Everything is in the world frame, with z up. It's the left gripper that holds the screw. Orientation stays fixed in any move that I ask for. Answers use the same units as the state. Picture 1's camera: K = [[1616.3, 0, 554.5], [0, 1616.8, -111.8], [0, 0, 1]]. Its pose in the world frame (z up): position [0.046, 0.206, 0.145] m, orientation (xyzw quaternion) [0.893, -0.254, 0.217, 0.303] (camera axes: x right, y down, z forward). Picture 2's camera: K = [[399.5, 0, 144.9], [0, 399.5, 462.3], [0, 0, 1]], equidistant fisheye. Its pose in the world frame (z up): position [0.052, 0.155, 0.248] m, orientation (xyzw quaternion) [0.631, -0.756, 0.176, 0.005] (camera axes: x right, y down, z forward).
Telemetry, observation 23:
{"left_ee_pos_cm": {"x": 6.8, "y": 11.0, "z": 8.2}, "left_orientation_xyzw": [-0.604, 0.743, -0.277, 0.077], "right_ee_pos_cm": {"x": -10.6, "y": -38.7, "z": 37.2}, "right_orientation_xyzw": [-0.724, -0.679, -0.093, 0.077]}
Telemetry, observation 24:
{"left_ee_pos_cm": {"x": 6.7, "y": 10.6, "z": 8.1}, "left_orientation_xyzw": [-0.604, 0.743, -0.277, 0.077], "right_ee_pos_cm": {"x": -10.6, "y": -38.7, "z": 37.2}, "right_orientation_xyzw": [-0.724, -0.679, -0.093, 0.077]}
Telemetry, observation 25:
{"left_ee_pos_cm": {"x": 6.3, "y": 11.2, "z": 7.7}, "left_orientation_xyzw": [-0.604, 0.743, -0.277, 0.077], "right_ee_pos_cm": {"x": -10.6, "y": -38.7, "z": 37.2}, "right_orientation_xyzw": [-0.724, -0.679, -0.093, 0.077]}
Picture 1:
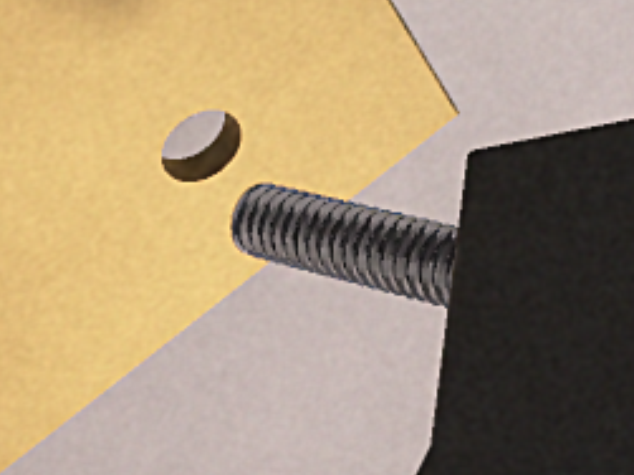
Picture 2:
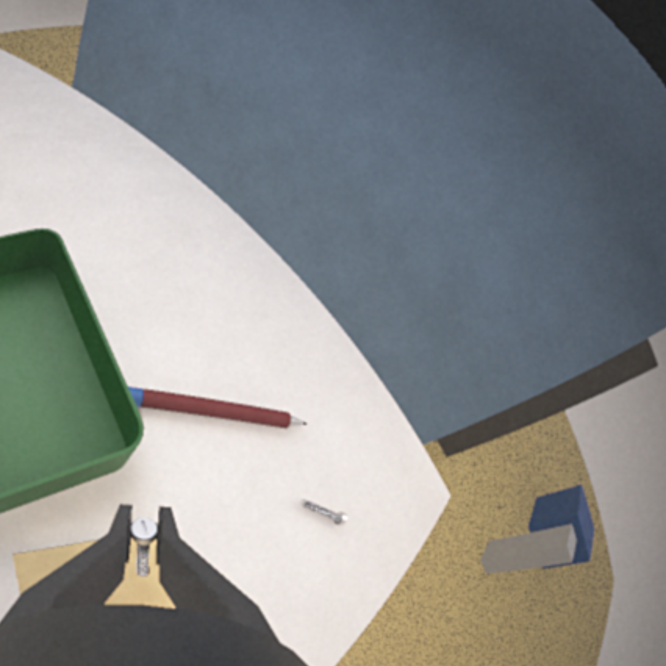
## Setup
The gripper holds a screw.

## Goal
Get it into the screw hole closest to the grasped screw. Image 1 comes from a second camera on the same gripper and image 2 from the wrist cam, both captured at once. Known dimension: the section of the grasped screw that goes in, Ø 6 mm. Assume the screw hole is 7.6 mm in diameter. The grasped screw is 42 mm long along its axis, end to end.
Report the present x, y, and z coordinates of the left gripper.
{"x": 6.3, "y": 11.2, "z": 7.7}
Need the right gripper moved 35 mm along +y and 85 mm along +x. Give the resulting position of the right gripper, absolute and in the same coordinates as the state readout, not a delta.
{"x": -2.1, "y": -35.2, "z": 37.2}
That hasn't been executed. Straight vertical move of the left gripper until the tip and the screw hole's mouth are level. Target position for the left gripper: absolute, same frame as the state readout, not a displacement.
{"x": 6.3, "y": 11.2, "z": 6.1}
